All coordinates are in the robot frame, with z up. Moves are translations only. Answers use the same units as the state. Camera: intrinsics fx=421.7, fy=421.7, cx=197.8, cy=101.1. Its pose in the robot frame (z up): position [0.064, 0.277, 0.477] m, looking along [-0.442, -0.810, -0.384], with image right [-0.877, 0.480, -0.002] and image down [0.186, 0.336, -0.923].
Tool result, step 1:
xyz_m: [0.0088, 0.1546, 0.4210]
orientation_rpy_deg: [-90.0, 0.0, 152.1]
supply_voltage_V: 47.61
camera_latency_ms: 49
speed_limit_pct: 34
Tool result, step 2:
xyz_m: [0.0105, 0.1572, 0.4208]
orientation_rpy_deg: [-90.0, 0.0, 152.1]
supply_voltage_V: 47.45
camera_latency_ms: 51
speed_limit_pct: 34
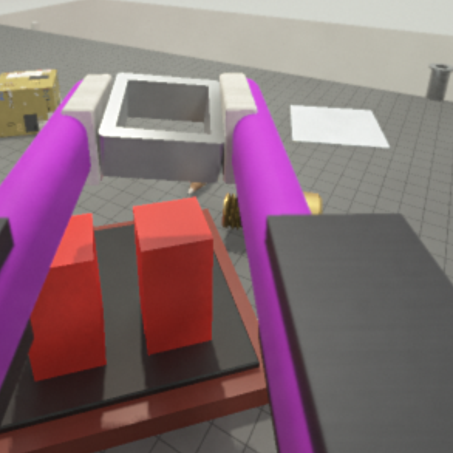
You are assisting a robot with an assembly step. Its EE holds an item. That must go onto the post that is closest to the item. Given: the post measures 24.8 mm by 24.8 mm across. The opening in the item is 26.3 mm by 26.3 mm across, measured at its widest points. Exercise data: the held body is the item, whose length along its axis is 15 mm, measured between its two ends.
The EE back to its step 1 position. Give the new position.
[0.0088, 0.1546, 0.4210]

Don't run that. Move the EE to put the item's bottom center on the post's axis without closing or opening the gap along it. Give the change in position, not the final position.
[-0.0034, -0.0038, 0.0000]

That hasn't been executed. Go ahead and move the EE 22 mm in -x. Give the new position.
[-0.0115, 0.1572, 0.4208]
